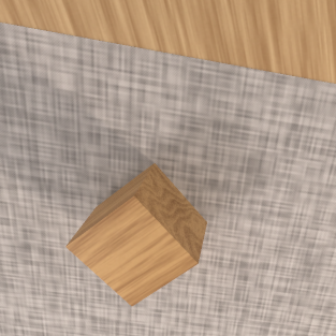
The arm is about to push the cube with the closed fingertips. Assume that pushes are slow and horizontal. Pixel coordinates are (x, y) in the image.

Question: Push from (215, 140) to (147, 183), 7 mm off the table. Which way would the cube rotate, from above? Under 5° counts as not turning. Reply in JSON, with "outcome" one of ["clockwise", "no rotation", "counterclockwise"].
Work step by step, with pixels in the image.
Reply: In the image, it goes mostly left.
The center of mass is at (143, 233). Projected to the push's height, it's at (149, 220).
The push's line passes above the center of mass.
Pushing left, above the center of mass, turns it counterclockwise.
Answer: {"outcome": "counterclockwise"}
